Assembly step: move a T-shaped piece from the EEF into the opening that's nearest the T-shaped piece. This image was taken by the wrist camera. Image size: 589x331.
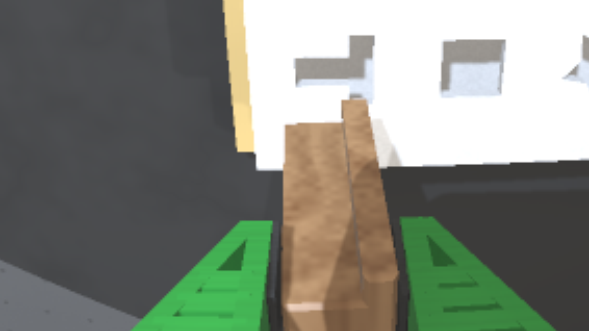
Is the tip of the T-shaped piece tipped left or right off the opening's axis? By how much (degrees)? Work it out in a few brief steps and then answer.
Tip at (325, 134)
30 mm back along its center line: (334, 244)
If it were straight, that would be at (326, 246)
The difference has a component of 8.1 px right
At about 7.19 px/mm, that's 8.1 / 7.19 = 1.1 mm
Its back end leans asin(1.1 / 30) = 2° that way, so its tip points left
Final answer: 2 degrees left
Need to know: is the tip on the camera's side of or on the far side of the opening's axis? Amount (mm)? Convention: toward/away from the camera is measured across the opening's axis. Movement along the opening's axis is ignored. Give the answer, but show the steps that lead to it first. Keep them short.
Tip at (325, 134), opening at (334, 71)
Gap along the axis ≈ 11.6 mm
Pushed straight in, it lands at (325, 101)
Its miss has a component of 29.9 px away from the camera
Scale that way ≈ 4.78 px/mm
Offset = 29.9 / 4.78 = 6.3 mm
Final answer: 6.3 mm to the far side
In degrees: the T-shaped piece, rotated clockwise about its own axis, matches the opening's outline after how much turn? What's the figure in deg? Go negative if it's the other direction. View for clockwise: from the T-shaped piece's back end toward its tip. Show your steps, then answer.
Across its tip, its midline runs from (289, 135) to (362, 132)
Matched to the opening, that would run from (289, 135) to (362, 132)
So it's rolled about 0°
Final answer: 0
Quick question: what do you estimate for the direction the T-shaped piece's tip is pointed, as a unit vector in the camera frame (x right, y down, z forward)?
[-0.05, -0.45, 0.89]
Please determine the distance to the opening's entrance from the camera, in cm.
13.5 cm
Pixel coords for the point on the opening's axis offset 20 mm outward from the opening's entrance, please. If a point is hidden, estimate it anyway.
(336, 128)
